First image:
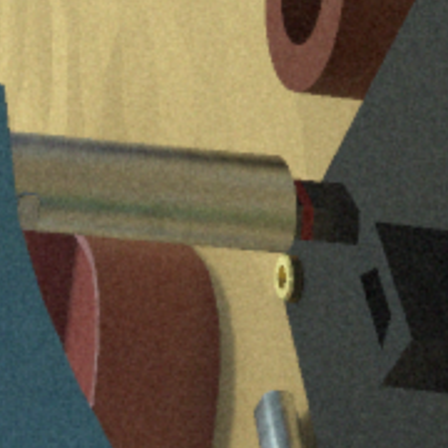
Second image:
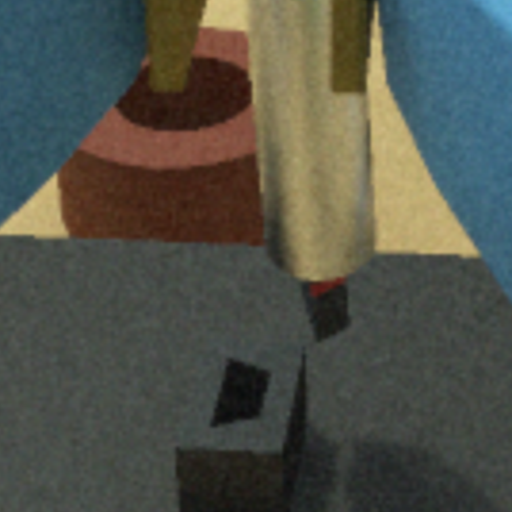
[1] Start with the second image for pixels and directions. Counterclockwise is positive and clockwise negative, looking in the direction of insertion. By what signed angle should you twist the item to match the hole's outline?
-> -18°
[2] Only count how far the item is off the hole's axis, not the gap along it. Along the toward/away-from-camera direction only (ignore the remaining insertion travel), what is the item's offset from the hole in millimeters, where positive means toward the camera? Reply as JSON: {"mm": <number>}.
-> {"mm": -5}
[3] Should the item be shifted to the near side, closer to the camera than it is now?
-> Yes
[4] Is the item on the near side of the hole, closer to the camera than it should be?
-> No
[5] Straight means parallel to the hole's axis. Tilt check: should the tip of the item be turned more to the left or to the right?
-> left
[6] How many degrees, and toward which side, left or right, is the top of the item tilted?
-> 2 degrees, left
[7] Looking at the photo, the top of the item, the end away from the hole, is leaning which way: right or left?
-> left
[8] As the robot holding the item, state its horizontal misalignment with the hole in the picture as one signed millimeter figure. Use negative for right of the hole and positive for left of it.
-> -7 mm
